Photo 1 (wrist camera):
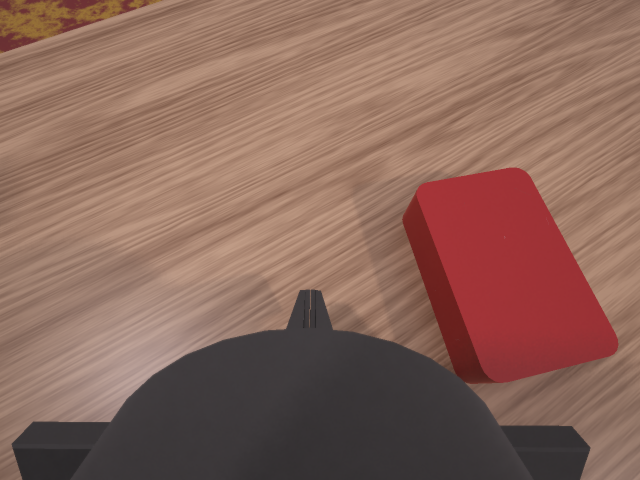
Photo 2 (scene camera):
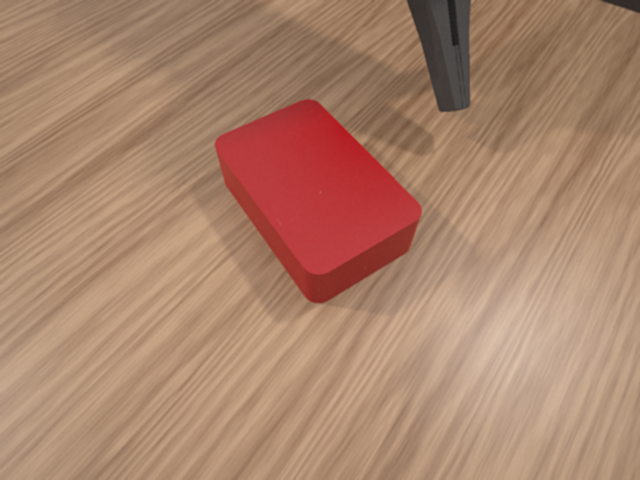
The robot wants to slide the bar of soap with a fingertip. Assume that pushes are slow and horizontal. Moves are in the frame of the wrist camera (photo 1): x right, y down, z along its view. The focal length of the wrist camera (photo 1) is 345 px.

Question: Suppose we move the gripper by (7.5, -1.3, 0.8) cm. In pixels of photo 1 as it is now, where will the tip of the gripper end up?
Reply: (490, 270)

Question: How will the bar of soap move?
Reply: It slides along with almost no turn.

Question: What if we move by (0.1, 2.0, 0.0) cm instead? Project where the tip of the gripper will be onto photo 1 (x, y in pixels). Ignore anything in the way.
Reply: (312, 356)

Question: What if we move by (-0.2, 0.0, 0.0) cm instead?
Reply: (305, 306)

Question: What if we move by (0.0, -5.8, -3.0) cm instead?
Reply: (307, 134)
